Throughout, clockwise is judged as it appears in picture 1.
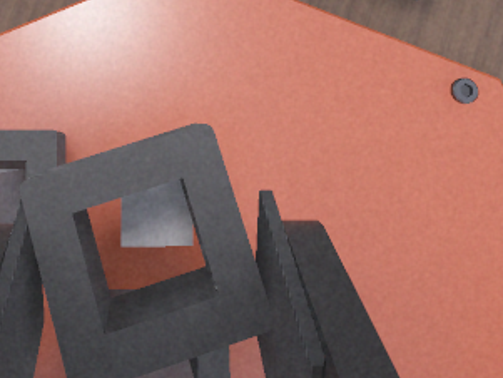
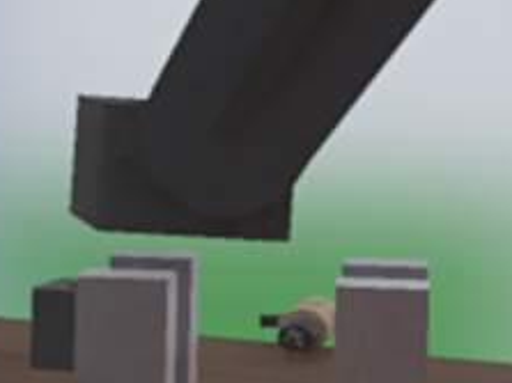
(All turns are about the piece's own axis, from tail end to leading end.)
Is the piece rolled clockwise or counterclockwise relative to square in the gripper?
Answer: Counterclockwise

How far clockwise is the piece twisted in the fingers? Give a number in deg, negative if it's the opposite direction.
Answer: -16.5
